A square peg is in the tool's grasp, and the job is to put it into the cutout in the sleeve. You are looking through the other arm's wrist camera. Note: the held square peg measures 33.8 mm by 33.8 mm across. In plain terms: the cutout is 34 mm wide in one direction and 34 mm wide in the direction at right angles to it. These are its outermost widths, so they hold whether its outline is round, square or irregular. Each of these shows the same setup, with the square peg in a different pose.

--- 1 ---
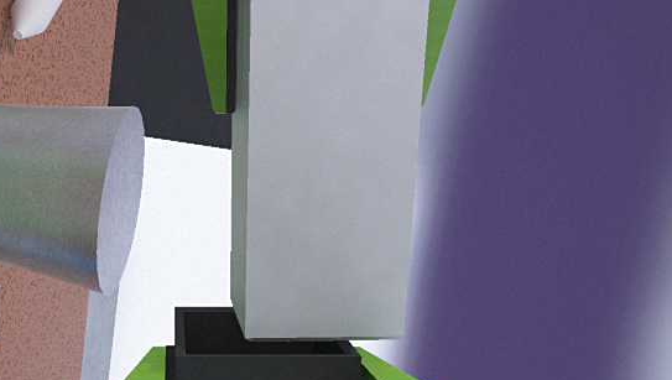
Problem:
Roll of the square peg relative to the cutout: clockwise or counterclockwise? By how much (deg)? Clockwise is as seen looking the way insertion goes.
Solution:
counterclockwise, 1 degree
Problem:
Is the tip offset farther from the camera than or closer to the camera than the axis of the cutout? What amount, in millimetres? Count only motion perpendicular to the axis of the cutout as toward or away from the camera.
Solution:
farther, 4.7 mm
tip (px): [307, 320]
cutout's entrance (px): [257, 328]

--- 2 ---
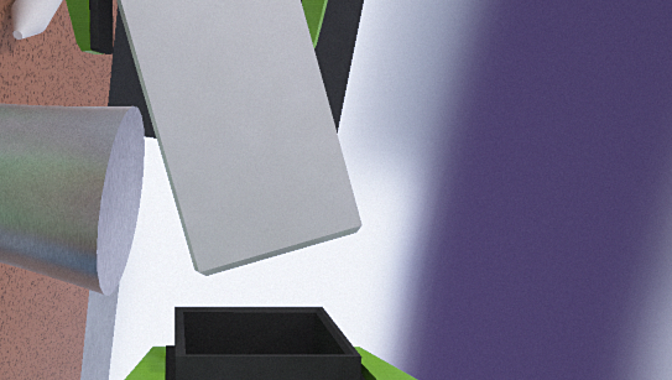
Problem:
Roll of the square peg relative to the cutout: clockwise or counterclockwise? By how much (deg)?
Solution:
counterclockwise, 1 degree
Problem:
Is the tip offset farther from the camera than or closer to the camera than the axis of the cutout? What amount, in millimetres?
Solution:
closer, 1.5 mm
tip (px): [270, 255]
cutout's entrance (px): [257, 328]

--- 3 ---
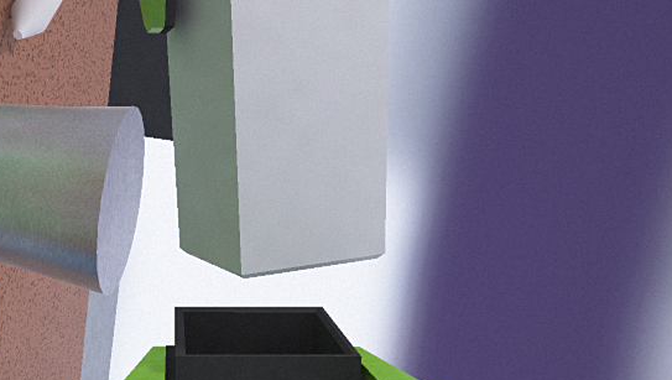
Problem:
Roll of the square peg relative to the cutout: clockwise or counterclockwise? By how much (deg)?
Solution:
counterclockwise, 20 degrees
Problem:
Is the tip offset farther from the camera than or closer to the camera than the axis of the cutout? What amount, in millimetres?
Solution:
farther, 0.6 mm
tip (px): [276, 255]
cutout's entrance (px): [257, 328]

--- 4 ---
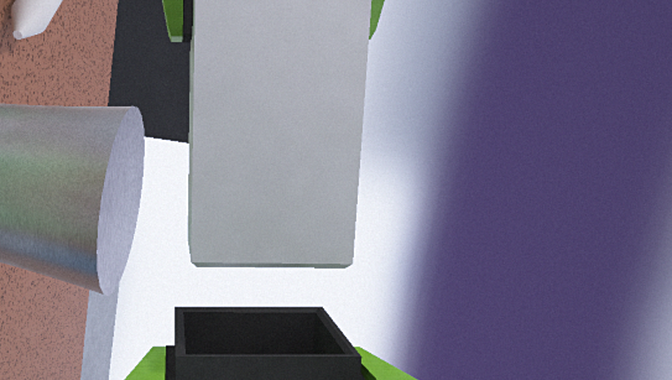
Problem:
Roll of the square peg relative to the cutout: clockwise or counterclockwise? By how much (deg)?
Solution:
0 degrees
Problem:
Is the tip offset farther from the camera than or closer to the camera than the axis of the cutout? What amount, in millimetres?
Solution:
farther, 4.0 mm
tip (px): [261, 255]
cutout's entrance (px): [257, 328]

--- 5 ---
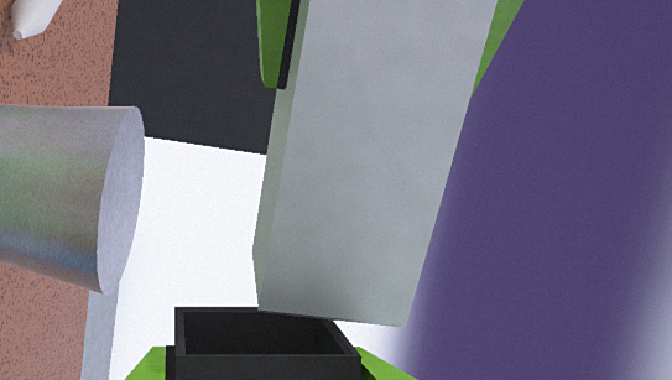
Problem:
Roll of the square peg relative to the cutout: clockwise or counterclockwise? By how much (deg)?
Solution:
clockwise, 3 degrees
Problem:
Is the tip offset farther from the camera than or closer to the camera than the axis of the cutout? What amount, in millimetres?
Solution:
farther, 16.5 mm
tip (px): [321, 289]
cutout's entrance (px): [257, 328]

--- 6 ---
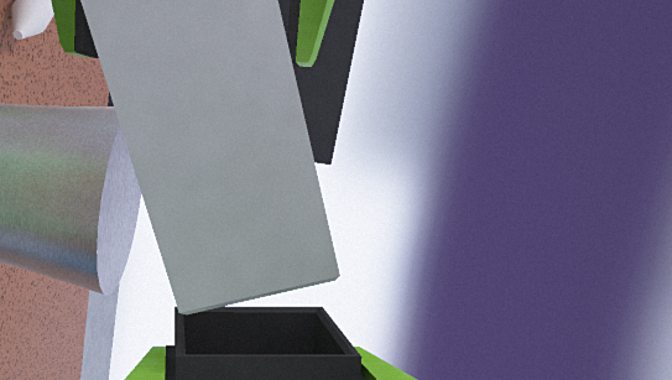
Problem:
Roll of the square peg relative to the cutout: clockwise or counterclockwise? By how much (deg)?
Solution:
clockwise, 8 degrees
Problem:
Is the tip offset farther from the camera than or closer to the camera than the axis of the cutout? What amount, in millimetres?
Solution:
closer, 0.1 mm
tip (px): [259, 273]
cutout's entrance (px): [257, 328]
